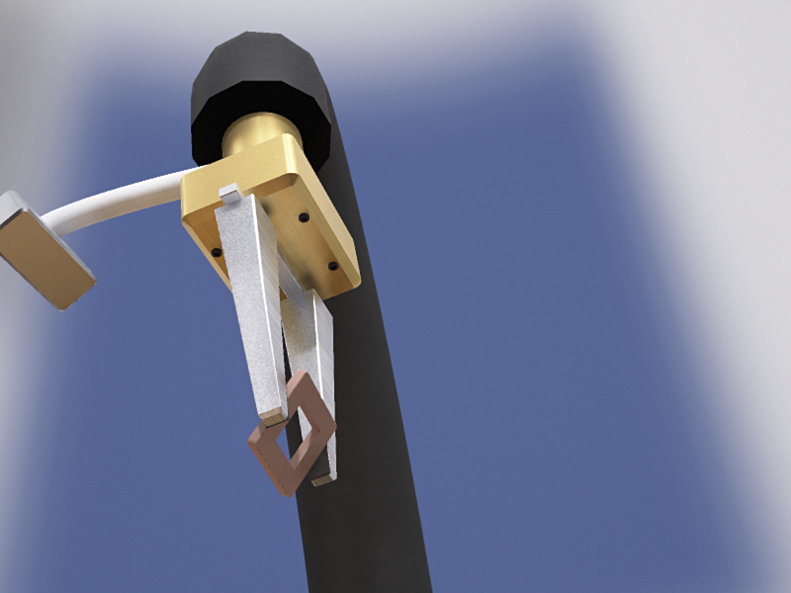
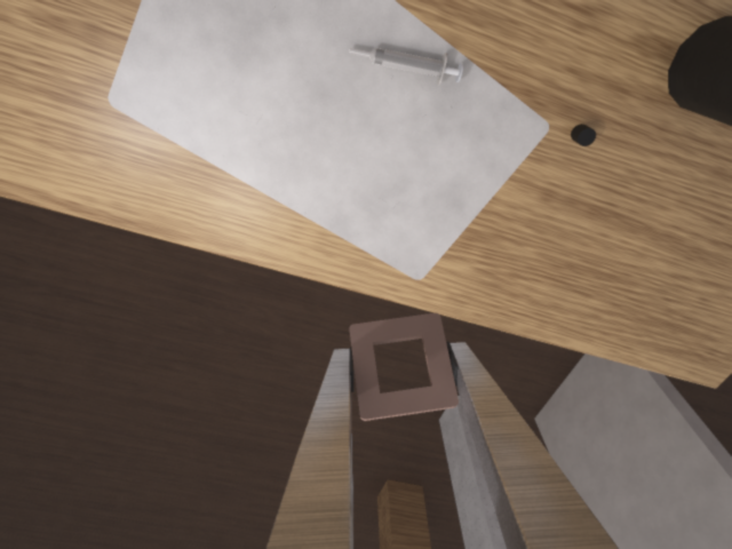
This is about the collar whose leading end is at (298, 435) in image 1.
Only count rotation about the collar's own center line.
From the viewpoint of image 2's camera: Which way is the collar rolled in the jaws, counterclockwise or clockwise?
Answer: Counterclockwise
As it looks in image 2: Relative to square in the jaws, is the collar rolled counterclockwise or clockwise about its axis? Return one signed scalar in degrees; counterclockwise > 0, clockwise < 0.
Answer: 5
